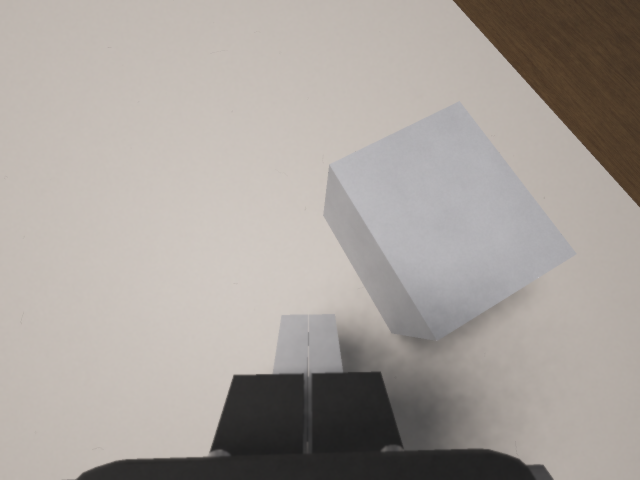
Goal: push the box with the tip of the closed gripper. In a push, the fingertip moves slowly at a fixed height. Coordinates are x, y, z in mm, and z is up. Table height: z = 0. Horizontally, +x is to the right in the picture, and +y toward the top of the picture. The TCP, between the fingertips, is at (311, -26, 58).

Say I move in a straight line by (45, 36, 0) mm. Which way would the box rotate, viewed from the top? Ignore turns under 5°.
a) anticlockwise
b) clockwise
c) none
c

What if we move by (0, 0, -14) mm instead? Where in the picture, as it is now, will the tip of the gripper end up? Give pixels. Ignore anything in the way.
(308, 323)

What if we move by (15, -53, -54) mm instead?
(335, 420)

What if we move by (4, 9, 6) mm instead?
(317, 301)

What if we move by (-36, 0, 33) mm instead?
(195, 324)
